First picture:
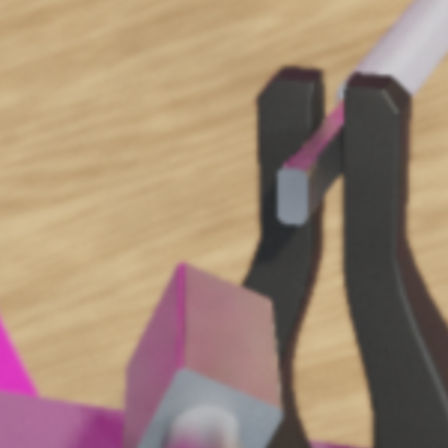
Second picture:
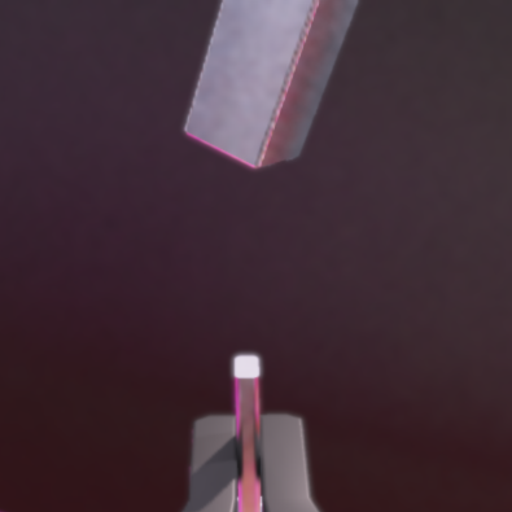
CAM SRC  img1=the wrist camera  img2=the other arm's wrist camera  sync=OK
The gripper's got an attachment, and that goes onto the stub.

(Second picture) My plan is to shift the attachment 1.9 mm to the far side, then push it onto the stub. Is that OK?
No. Tilt the attachment's rear end 20° left, pivoting on its leading end. Roll it 27° counterclockwise, as seen from its rear end. Then make that move, and push it straight on.
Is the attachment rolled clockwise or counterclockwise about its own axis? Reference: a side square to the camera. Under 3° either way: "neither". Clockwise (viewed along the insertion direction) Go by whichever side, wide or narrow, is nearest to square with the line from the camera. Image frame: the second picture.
clockwise
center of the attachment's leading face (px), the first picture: [198, 335]
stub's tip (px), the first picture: [292, 196]
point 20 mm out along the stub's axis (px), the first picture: [227, 277]
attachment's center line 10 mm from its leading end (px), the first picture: [199, 389]
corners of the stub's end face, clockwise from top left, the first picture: [277, 166], [307, 170], [306, 225], [277, 222]
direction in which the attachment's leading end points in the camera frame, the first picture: [-0.02, -0.61, 0.79]
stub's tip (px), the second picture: [246, 366]
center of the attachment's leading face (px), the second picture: [243, 145]
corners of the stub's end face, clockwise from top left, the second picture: [234, 356], [258, 355], [259, 377], [234, 378]
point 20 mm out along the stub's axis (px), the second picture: [243, 215]
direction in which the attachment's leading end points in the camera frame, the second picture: [-0.33, 0.80, 0.51]
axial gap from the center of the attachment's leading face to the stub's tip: 28.3 mm
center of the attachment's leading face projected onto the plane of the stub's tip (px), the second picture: [248, 374]
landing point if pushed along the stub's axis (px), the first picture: [293, 215]
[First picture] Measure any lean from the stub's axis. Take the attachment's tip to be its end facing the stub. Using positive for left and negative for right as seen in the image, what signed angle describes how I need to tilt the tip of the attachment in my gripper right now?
-20°
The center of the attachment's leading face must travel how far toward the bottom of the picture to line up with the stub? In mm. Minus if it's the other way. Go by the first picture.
-1.9
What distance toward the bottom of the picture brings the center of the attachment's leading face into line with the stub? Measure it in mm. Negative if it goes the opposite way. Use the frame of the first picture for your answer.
-1.9
